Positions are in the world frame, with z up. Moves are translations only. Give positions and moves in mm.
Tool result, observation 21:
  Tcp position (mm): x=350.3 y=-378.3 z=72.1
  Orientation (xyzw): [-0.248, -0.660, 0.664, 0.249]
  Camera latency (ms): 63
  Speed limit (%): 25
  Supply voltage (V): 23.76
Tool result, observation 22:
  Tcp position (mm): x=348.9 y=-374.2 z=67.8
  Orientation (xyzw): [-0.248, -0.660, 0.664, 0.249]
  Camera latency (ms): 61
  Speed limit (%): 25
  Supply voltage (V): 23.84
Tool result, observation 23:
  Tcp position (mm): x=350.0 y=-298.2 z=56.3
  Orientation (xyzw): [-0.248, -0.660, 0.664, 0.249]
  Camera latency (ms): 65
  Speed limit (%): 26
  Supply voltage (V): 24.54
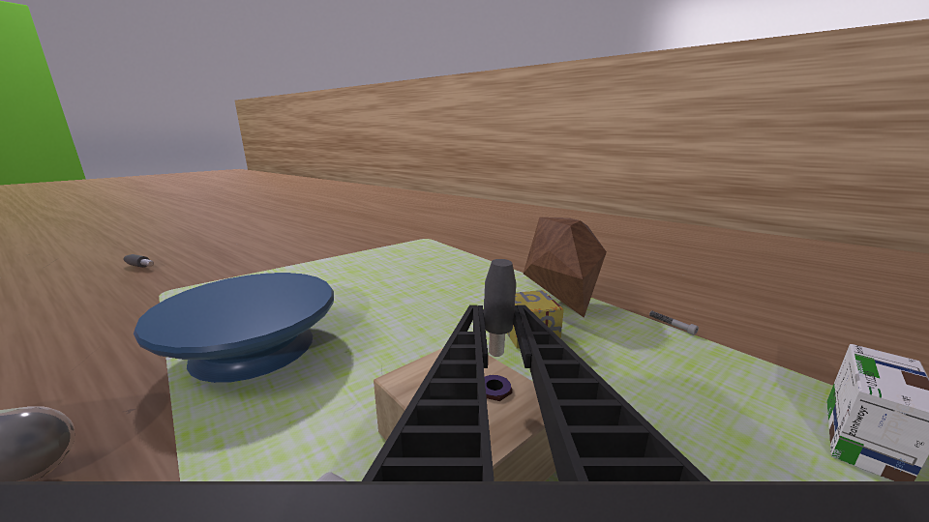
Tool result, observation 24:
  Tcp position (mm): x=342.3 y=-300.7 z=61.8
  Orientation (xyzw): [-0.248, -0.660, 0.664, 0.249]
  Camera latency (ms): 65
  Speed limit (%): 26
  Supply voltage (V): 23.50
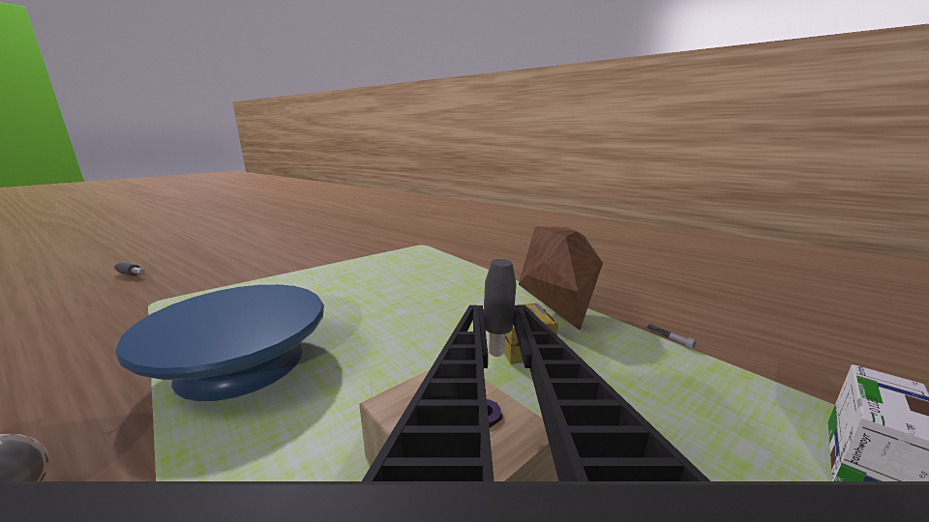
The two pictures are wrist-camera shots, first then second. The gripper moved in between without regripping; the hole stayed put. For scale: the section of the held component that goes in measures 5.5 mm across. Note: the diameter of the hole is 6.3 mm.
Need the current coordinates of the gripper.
x=342.3 y=-300.7 z=61.8
